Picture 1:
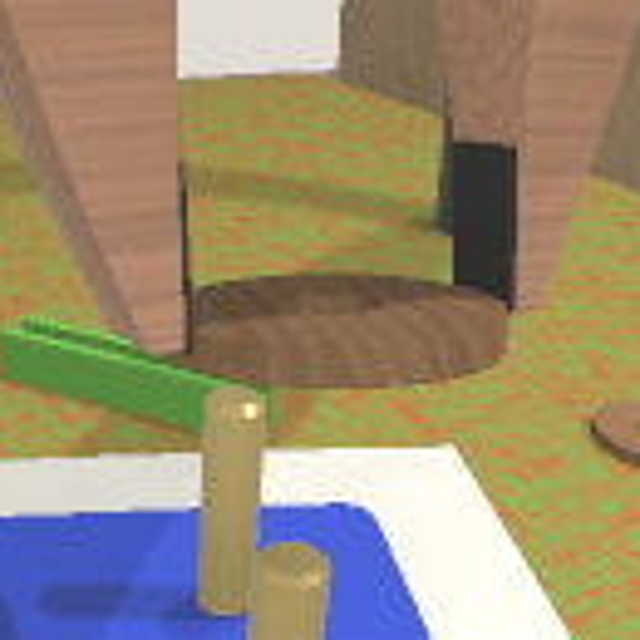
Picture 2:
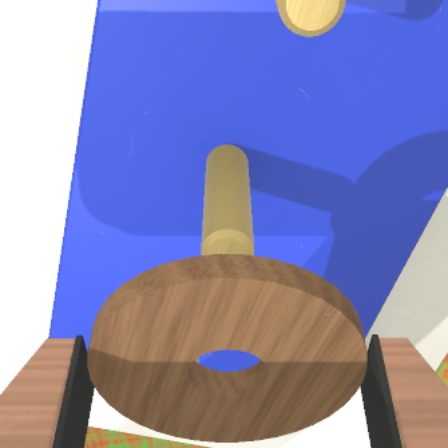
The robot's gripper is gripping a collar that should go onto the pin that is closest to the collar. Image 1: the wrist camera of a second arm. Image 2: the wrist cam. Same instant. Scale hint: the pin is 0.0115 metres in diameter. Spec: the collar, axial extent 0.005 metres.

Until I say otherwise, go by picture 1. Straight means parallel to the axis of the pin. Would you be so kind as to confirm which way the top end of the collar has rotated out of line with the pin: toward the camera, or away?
Away
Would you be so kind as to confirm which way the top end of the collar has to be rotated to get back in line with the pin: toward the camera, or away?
Toward
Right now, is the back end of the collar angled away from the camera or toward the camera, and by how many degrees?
Away from the camera, 9 degrees
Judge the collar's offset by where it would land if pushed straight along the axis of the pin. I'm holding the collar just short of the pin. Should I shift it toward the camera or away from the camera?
I should shift it away from the camera.
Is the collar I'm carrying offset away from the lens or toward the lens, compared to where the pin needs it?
It's offset toward the lens.
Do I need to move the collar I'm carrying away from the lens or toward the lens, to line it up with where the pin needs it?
I need to move it away from the lens.
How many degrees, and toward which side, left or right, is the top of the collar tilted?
5 degrees, left
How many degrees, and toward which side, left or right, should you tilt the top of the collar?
5 degrees, right
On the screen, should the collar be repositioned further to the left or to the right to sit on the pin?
It should be repositioned further to the left.
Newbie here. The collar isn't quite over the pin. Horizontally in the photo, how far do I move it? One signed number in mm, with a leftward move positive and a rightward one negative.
+3 mm
